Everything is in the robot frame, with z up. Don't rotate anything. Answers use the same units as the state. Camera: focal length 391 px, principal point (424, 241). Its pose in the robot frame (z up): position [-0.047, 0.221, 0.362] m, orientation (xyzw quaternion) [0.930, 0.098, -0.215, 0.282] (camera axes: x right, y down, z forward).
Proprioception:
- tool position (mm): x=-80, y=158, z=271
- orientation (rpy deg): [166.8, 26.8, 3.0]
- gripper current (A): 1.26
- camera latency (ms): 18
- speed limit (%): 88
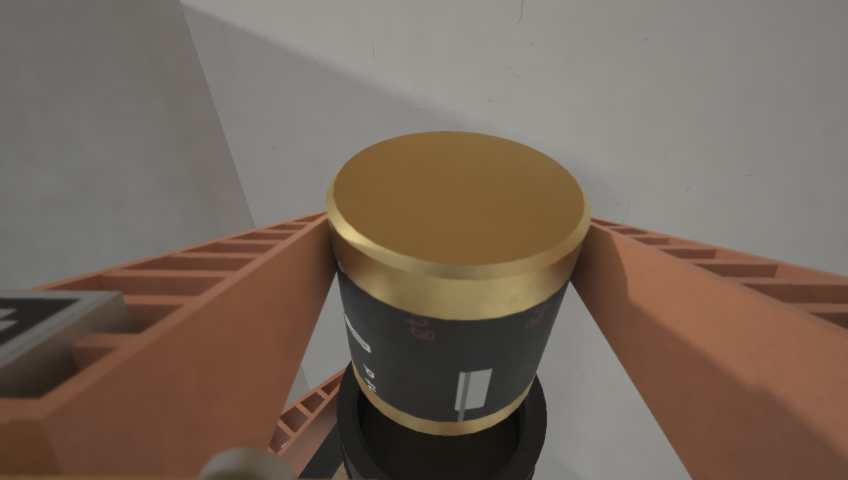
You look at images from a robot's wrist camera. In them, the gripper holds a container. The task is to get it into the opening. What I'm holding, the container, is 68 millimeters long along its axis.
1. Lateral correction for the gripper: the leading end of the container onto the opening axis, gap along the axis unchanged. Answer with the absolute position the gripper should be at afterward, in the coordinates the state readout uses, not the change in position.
x=-78, y=158, z=273

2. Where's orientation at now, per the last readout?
[166.8, 26.8, 3.0]
